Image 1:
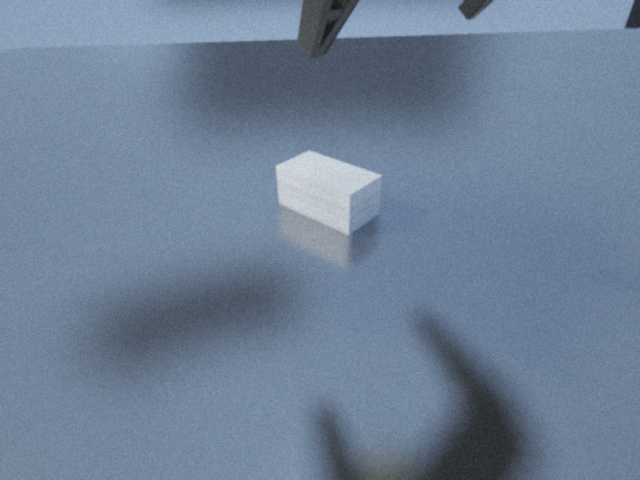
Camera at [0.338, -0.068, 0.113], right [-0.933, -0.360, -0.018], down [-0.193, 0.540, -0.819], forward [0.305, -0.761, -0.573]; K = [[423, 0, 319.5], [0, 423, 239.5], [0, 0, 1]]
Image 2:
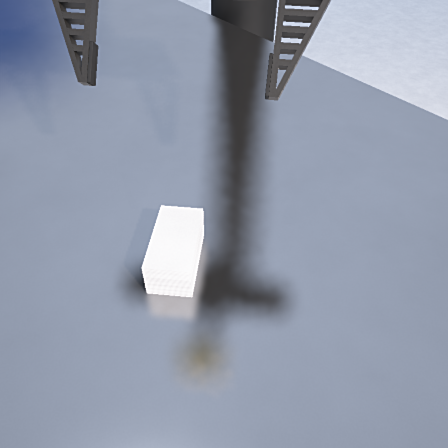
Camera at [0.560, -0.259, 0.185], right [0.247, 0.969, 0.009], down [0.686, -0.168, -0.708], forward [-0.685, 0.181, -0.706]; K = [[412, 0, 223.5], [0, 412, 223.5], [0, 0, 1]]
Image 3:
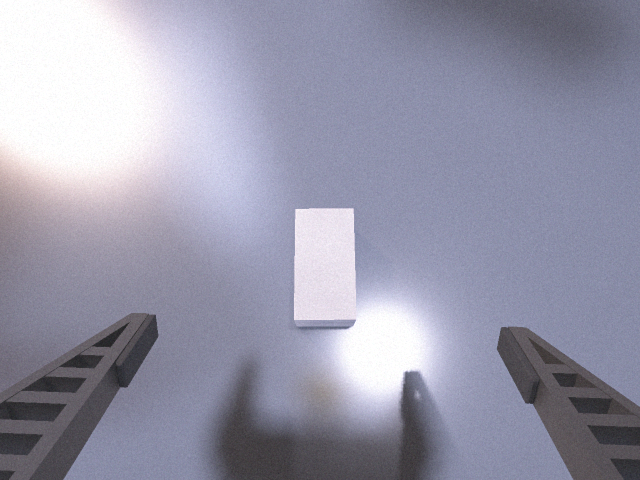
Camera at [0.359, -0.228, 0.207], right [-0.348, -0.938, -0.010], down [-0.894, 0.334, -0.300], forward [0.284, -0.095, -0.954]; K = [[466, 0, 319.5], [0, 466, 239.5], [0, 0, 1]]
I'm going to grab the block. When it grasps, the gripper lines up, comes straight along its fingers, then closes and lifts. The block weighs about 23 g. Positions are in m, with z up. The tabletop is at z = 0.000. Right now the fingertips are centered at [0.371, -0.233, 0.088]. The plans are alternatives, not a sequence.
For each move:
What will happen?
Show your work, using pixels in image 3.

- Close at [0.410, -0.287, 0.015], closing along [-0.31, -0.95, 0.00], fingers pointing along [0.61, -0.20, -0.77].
Open fingertips: [311, 226] and [508, 219]
Their height above the table: 0.015 m
Way in: a finger hits the block at [307, 244].
Answer: A finger hits the block on the way in.

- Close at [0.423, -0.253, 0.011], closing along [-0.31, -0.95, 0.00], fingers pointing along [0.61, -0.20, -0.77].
Open fingertips: [230, 228] and [424, 221]
Their height above the table: 0.011 m
Way in: clear.
The fingers overlap it by 0.016 m from their tips.
Width at the pads: 0.024 m
Once gripped, the pads press on it head-on.
Weight: about 23 g
Center of mass: [324, 268]
The pads can hold that.
Answer: It's held firmly, and lifts cleanly.

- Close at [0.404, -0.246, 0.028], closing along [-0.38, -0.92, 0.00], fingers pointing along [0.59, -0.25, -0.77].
Open fingertips: [218, 255] and [435, 262]
Their height above the table: 0.028 m
Way in: clear.
Between the pads: nothing. They close 0.006 m short of it.
Answer: The fingers miss it, and close on air.

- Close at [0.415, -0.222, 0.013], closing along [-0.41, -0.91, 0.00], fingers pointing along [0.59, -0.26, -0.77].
Open fingertips: [167, 256] and [365, 269]
Their height above the table: 0.013 m
Way in: clear.
The fingers overlap it by 0.014 m from their tips.
Width at the pads: 0.025 m
Once gripped, the pads press on it head-on.
Weight: about 23 g
Center of mass: [324, 268]
The pads can hold that.
Answer: It's held firmly, and lifts cleanly.

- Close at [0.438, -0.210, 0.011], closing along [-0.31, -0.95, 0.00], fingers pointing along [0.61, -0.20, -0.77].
Open fingertips: [127, 231] and [320, 224]
Their height above the table: 0.011 m
Way in: a finger hits the block at [326, 243].
Answer: A finger hits the block on the way in.

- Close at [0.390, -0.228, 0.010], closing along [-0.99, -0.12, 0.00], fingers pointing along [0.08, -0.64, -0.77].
Open fingertips: [257, 230] and [348, 411]
Their height above the table: 0.010 m
Way in: clear.
The fingers overlap it by 0.009 m from their tips.
They meet a corner or a slope.
That's too steep for friction to hold.
Answer: It slips out as the fingers close.

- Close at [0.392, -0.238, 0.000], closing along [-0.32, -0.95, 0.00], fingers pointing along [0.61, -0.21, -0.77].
Open fingertips: [223, 308] and [416, 303]
Their height above the table: 0.000 m
Way in: a finger hits the table at [219, 319].
Answer: A finger hits the table on the way in.

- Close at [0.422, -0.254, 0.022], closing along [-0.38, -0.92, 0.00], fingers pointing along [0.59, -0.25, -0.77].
Open fingertips: [229, 213] and [432, 219]
Their height above the table: 0.022 m
Way in: clear.
The fingers overlap it by 0.002 m from their tips.
Width at the pads: 0.024 m
Once gripped, the pads press on it head-on.
Weight: about 23 g
Center of mass: [324, 268]
The pads can hold that.
Answer: It's held firmly, and lifts cleanly.
